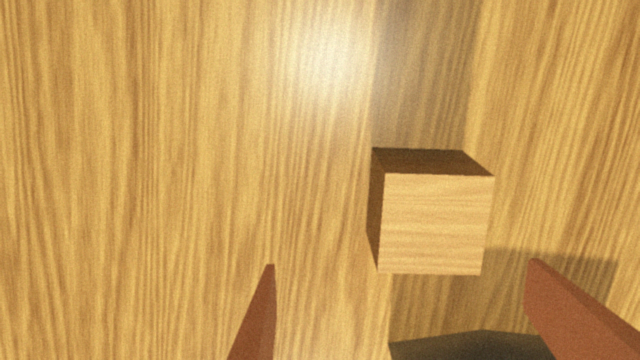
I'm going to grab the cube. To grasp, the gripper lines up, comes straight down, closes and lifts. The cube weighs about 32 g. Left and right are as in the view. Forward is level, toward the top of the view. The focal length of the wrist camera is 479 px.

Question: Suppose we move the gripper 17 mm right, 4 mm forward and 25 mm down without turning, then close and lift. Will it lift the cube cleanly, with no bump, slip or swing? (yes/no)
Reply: no
